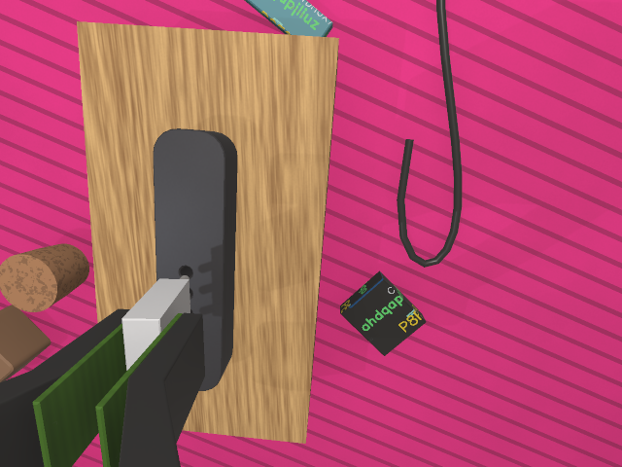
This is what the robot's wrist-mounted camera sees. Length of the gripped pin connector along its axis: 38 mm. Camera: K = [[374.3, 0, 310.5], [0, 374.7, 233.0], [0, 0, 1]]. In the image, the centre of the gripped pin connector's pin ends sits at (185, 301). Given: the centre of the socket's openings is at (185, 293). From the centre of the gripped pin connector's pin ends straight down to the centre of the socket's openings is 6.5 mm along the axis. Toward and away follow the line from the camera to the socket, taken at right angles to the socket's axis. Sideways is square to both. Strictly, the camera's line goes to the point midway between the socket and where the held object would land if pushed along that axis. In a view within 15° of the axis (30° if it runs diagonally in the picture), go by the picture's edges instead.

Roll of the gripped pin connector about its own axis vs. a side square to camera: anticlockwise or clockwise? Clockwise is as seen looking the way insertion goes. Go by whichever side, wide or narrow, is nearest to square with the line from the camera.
anticlockwise
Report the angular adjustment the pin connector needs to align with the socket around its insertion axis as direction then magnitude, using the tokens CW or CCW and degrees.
CW 2
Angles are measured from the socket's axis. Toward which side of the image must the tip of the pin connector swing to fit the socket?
Right
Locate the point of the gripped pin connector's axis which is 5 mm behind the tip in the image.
(181, 307)
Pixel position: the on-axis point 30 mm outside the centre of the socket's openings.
(145, 334)
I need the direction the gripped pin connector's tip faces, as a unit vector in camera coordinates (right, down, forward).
[-0.05, -0.24, 0.97]
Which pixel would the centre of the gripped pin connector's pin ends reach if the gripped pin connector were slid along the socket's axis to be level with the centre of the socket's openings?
(192, 294)
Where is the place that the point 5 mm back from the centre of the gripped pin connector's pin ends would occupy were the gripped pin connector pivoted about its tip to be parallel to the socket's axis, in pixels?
(180, 307)
